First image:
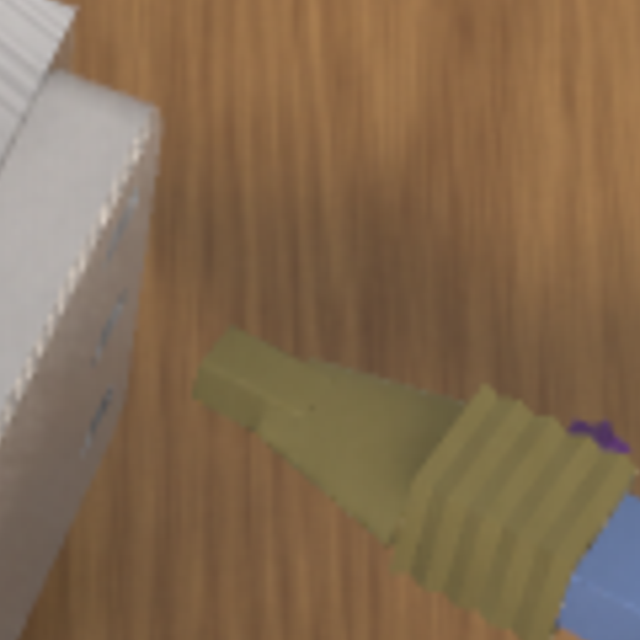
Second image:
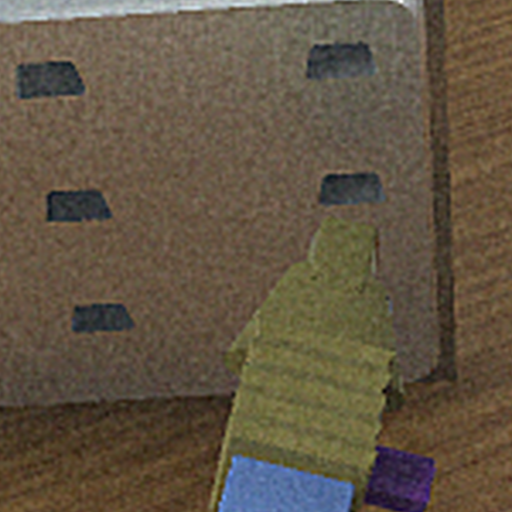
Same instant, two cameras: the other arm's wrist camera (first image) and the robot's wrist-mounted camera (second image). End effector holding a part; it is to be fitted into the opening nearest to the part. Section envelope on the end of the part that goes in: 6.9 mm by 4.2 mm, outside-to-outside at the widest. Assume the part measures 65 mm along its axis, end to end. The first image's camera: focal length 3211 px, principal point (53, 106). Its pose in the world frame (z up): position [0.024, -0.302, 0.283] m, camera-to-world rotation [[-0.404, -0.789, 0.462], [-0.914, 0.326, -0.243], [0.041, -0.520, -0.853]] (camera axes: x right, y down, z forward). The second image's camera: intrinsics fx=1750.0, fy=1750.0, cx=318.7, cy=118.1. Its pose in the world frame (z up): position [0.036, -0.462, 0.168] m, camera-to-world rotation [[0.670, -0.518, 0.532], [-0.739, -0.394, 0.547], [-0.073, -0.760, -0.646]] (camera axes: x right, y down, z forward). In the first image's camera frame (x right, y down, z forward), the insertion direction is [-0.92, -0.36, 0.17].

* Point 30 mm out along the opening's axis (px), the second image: (359, 407)
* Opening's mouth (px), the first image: (109, 325)
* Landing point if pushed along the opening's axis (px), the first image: (109, 317)
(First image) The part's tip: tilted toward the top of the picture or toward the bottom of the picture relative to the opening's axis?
Up
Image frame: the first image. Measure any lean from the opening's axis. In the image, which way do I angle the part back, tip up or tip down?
Tip down
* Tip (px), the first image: (213, 358)
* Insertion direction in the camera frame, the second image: [-0.01, -0.65, 0.76]
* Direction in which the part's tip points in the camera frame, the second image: [0.16, -0.57, 0.81]
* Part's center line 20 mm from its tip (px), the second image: (316, 371)
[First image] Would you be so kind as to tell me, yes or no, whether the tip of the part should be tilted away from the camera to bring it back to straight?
No
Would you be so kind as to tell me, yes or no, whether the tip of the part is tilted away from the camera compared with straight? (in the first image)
Yes
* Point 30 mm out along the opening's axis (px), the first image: (443, 459)
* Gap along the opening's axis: 9.4 mm
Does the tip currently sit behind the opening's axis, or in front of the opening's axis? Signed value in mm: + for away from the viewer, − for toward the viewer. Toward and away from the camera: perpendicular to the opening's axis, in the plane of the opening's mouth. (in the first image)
-2.2
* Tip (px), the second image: (348, 235)
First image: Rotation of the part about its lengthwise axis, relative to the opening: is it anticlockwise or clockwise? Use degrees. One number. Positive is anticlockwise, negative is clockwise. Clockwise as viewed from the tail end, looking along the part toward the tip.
-14
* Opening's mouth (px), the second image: (351, 189)
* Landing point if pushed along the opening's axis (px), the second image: (345, 173)
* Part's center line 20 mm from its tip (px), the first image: (424, 470)
